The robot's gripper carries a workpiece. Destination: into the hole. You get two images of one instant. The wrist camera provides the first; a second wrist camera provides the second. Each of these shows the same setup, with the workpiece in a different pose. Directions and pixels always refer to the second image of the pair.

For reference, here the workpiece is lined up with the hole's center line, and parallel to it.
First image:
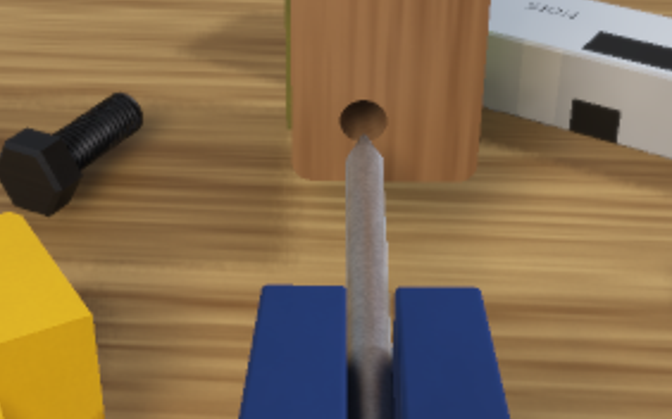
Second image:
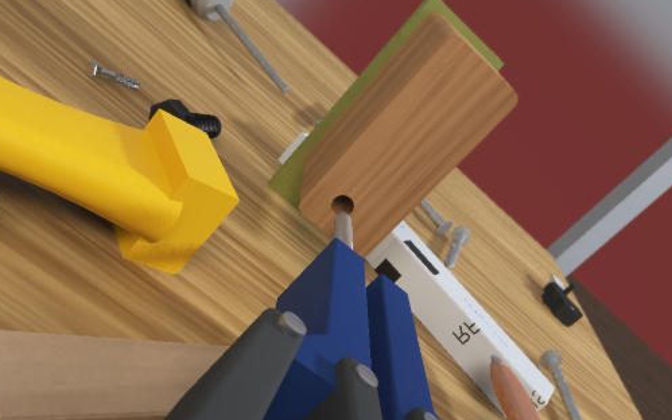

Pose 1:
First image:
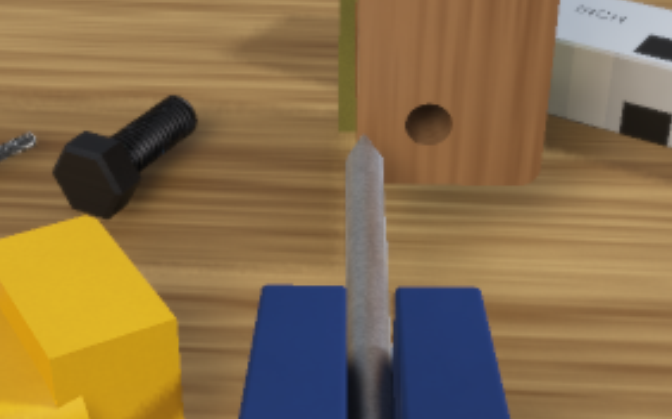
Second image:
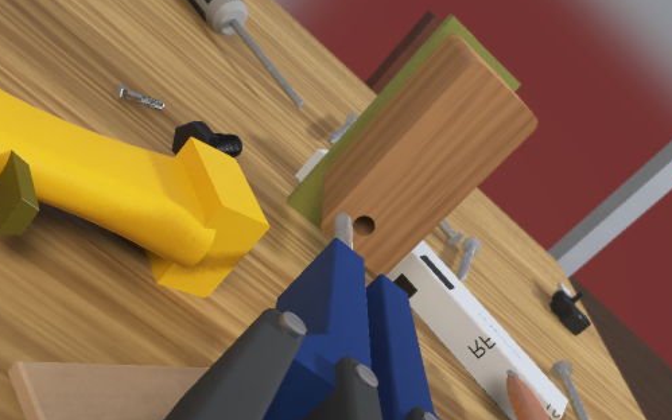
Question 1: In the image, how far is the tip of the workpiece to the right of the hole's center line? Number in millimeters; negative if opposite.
-6.2
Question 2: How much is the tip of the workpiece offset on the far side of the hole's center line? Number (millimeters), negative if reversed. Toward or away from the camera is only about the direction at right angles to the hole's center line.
-7.2
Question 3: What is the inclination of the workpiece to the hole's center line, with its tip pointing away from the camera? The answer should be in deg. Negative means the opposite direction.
0

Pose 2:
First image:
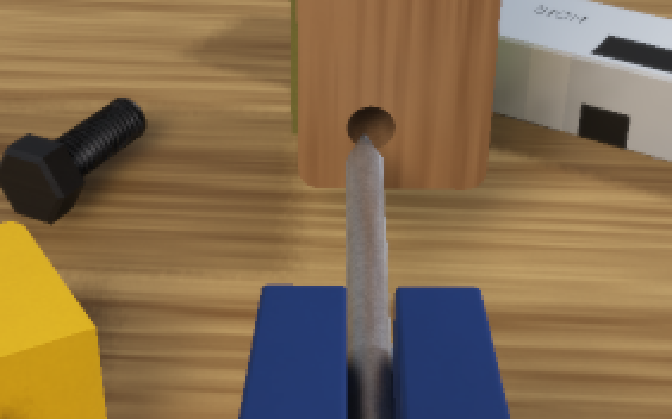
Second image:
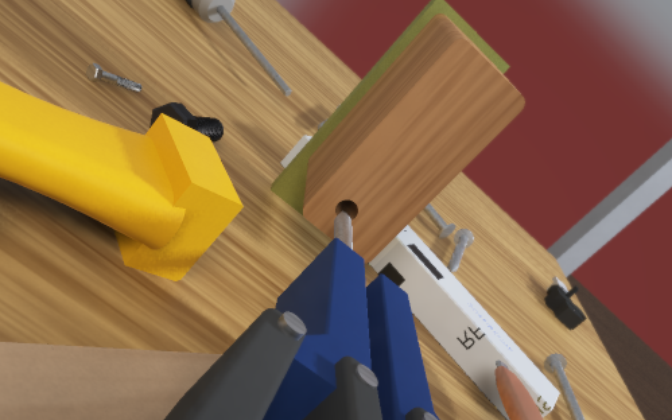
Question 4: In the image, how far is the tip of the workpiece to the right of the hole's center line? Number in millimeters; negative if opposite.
-1.2
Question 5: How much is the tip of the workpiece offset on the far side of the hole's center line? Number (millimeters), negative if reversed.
-0.2
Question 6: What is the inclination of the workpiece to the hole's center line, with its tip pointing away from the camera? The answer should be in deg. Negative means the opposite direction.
0

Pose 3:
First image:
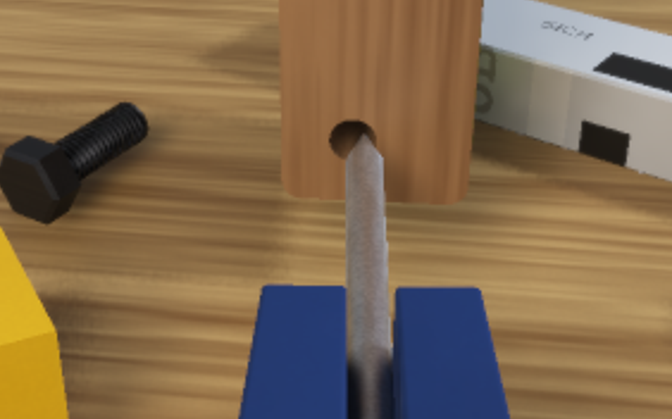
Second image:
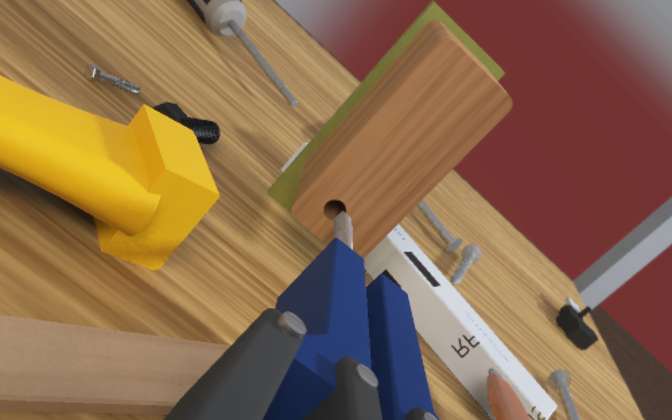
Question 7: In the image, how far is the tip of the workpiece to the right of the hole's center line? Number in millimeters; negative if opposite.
2.3
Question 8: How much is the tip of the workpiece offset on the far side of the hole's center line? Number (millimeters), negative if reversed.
-0.6
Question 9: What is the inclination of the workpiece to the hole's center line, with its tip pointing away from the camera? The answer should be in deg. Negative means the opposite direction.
-2

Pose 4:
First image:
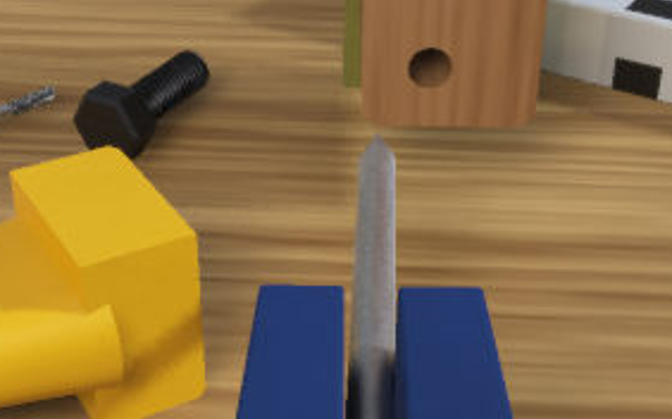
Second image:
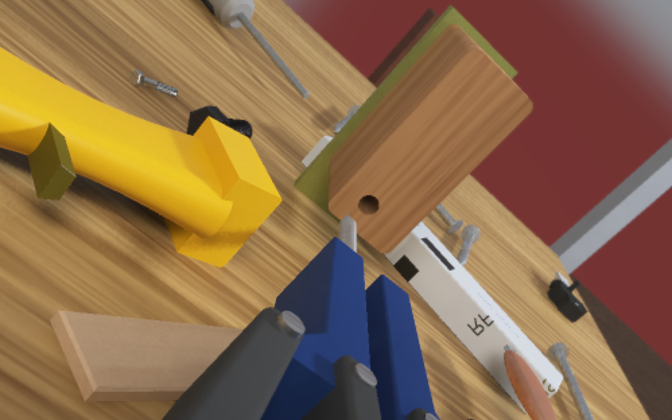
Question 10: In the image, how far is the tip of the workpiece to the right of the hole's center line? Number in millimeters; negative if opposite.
-6.7
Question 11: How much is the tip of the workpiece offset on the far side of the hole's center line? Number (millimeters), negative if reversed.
-5.2
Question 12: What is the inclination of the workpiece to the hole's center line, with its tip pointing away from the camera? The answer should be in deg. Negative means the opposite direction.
1
